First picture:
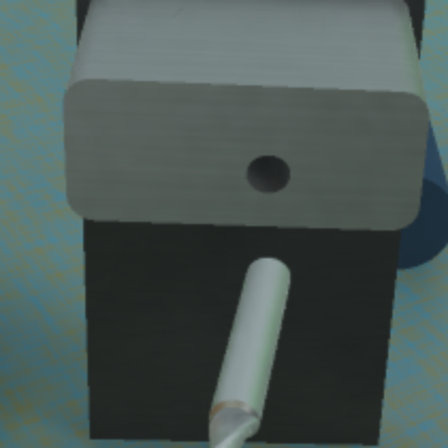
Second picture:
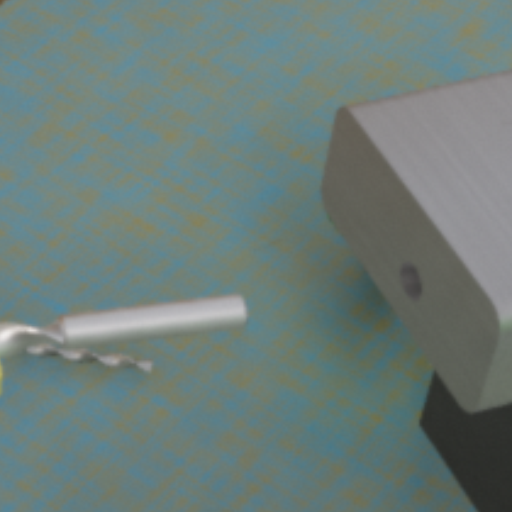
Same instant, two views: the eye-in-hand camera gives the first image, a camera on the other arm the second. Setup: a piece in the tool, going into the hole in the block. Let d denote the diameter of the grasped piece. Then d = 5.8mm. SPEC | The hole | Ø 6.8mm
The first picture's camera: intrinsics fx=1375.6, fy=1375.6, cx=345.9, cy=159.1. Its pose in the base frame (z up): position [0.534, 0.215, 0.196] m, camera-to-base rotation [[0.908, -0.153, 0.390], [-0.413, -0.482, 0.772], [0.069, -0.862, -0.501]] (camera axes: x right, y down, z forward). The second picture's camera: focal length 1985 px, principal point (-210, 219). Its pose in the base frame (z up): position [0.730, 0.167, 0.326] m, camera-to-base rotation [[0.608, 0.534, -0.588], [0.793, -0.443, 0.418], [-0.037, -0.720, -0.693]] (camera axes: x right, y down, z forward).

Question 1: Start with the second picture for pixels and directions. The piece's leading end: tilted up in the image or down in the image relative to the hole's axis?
down
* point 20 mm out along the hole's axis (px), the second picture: (299, 307)
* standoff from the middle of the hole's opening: 0.0304 m
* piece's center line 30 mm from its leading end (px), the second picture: (61, 333)
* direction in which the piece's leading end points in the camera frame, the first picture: [0.08, -0.48, 0.87]
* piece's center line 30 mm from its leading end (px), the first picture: (234, 420)
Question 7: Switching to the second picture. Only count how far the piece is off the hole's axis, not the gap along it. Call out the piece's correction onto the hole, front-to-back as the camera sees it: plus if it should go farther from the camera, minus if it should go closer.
+2.2 mm
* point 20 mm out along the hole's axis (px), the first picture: (267, 247)
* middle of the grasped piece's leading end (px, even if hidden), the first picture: (269, 274)
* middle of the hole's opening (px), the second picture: (410, 281)
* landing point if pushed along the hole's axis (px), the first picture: (270, 158)
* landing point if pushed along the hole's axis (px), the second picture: (414, 270)
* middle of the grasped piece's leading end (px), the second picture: (243, 310)
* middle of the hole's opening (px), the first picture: (268, 174)
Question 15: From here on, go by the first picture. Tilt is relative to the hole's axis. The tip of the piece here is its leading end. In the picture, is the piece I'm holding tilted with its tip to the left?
No
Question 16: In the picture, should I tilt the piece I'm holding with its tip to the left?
Yes
